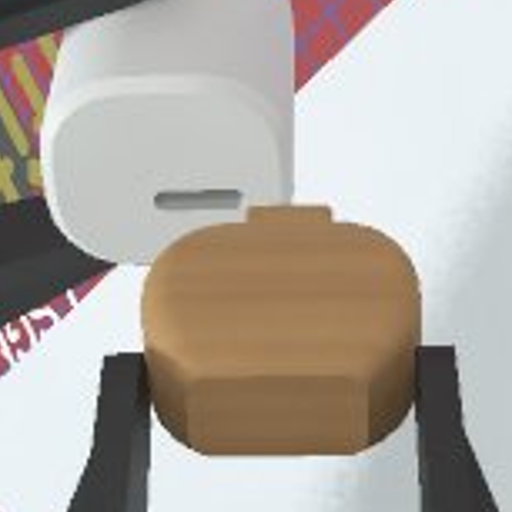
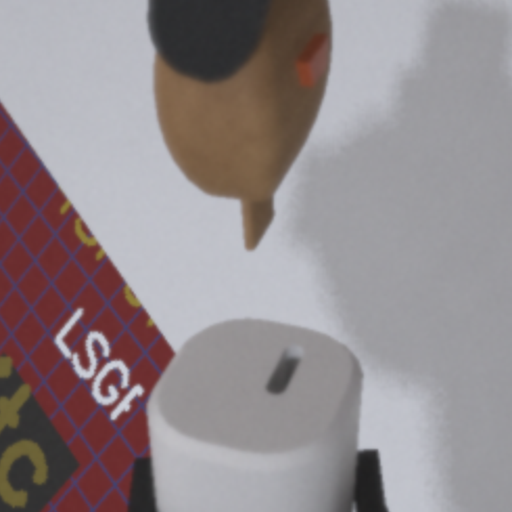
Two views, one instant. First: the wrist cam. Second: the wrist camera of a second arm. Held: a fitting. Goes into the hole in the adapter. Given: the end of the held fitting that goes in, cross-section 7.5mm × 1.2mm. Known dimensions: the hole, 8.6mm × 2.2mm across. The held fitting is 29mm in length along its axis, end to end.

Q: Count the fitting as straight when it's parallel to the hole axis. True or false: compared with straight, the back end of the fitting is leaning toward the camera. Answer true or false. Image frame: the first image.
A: true
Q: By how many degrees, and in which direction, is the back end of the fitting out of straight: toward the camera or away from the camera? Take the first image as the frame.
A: 3°, toward the camera
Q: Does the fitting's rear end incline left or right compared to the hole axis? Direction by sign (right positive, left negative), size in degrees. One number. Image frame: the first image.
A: -1
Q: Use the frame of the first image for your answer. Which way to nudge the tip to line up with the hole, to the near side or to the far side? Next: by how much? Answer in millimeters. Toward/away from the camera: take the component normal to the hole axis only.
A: 6.6 mm to the far side
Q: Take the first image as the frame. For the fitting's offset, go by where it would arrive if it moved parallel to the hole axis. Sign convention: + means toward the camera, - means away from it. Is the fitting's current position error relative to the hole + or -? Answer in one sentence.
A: The error is +.
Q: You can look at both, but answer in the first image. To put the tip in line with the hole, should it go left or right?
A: left
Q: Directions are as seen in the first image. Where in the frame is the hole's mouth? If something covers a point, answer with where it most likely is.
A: (199, 200)
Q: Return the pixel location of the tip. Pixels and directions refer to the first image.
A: (289, 210)
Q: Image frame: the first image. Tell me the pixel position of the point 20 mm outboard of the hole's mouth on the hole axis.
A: (188, 330)
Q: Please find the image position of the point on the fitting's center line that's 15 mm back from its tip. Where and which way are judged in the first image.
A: (283, 307)
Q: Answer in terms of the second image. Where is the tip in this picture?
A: (260, 232)
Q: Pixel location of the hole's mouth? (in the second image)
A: (285, 369)
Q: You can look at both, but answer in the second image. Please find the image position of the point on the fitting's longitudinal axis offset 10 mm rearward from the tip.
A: (253, 148)
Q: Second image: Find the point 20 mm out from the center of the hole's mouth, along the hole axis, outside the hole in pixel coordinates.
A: (287, 207)
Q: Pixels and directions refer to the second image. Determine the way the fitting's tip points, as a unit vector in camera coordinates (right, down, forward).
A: [0.07, 0.74, 0.67]
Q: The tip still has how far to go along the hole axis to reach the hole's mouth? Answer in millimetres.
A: 10.7 mm
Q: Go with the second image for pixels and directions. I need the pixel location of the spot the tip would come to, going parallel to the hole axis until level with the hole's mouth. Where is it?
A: (260, 312)
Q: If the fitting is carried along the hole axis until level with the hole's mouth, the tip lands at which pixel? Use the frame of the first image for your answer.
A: (289, 145)
